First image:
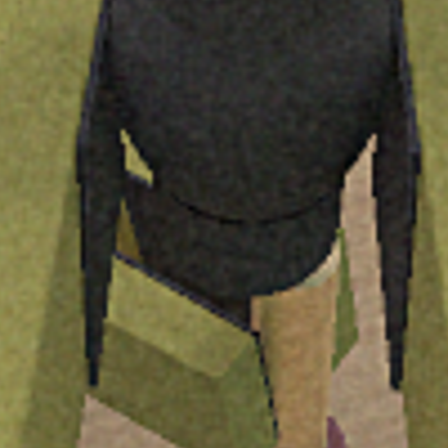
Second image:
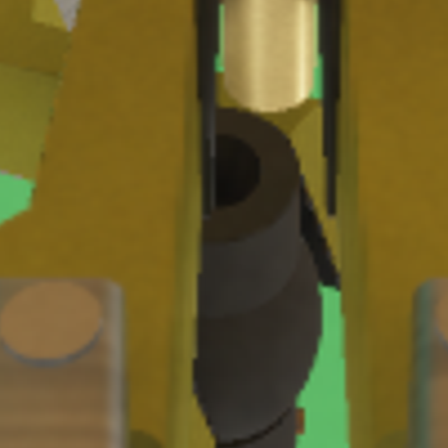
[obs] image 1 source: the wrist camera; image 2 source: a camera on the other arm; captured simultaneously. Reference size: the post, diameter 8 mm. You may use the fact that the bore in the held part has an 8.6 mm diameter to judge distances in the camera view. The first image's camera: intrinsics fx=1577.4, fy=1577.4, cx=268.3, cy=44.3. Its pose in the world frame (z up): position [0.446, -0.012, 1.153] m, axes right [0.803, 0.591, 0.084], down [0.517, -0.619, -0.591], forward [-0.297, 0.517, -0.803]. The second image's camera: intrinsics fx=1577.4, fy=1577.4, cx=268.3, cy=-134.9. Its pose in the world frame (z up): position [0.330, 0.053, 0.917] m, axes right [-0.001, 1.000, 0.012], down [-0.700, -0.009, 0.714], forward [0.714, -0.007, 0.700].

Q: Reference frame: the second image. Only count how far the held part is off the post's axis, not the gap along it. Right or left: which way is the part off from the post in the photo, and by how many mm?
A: Left, 5.0 mm
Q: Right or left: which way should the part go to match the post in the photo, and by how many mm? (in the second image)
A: Right, 5.0 mm
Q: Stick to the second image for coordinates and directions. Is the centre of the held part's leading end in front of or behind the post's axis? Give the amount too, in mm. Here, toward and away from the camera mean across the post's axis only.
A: In front, 1.6 mm
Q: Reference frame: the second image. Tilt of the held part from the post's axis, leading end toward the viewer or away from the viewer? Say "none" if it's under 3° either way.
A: none
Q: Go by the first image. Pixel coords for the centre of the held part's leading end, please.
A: [247, 217]
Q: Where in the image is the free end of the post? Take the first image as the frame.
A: [296, 248]
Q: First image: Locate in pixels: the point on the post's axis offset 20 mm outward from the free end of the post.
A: [300, 117]
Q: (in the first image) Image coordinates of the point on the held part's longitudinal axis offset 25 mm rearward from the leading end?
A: [250, 34]
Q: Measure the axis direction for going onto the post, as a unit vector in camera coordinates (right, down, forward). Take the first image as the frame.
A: [0.00, 0.63, 0.78]
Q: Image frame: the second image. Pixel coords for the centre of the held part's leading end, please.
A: [214, 170]
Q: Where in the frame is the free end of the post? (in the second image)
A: [268, 82]
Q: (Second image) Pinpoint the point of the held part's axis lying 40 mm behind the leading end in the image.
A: [221, 407]
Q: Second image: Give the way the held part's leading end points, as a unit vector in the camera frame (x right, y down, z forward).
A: [0.00, -0.76, -0.65]
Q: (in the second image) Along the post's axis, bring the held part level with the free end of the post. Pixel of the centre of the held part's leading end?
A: [211, 97]
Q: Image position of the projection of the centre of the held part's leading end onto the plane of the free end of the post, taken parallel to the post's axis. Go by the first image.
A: [248, 276]
